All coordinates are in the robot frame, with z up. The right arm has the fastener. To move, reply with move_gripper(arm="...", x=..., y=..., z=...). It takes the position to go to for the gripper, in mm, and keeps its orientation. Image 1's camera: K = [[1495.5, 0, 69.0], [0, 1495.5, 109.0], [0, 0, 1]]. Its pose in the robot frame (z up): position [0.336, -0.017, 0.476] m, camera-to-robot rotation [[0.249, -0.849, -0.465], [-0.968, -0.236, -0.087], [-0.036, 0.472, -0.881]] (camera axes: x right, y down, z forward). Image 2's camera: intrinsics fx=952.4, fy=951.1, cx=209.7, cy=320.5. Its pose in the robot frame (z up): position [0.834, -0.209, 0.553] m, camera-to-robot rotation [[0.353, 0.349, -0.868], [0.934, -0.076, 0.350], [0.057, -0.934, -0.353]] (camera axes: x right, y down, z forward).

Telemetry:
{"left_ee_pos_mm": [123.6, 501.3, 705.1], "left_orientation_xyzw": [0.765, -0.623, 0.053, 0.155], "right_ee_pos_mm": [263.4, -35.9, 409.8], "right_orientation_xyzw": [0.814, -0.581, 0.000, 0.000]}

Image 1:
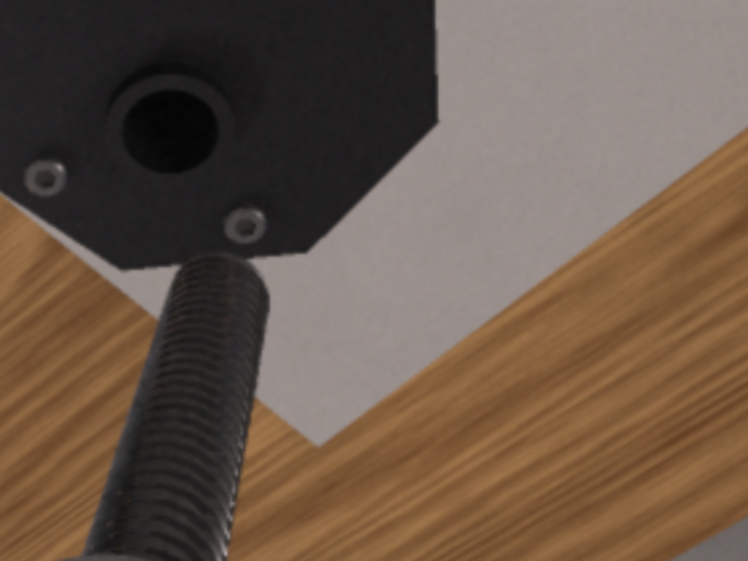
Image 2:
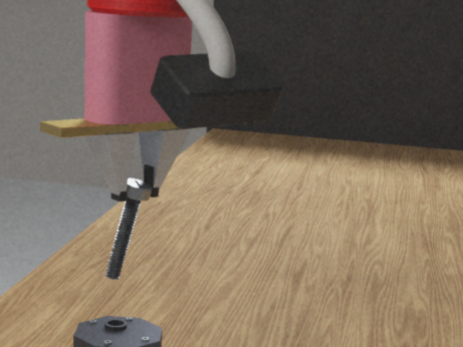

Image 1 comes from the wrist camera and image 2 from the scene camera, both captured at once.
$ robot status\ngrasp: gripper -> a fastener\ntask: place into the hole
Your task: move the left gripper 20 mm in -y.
move_gripper(arm="left", x=123.6, y=481.3, z=705.1)
